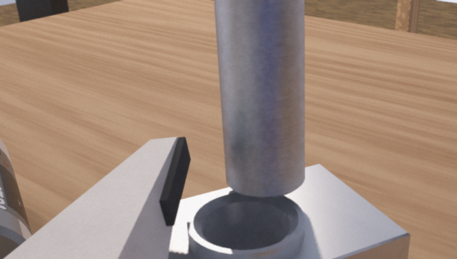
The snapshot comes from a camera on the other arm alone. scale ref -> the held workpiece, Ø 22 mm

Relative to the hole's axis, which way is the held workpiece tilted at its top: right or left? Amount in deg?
left, 1°
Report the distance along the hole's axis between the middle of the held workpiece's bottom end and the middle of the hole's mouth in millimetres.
2.0 mm
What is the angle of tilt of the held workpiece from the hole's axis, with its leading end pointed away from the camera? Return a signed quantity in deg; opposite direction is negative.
-3
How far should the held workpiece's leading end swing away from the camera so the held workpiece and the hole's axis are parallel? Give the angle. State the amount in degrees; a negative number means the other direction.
+3
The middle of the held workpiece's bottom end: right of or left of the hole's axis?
right
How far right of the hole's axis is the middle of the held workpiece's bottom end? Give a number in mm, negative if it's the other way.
+5.6
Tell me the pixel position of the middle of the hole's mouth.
(245, 218)
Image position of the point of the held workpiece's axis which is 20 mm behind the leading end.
(263, 114)
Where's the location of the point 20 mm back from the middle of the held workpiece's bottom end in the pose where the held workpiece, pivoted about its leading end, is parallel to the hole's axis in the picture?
(264, 115)
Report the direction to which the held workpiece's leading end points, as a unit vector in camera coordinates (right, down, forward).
[0.02, 0.91, 0.42]
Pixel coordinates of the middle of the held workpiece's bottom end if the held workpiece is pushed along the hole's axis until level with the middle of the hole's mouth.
(265, 187)
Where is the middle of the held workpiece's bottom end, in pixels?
(265, 181)
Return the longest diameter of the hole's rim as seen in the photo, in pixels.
90 px
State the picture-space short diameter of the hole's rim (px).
49 px
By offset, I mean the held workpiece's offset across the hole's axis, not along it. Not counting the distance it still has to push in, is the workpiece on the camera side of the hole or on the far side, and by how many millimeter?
On the far side, 15.4 mm.
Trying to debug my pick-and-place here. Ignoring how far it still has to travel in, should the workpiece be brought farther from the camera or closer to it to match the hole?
Closer
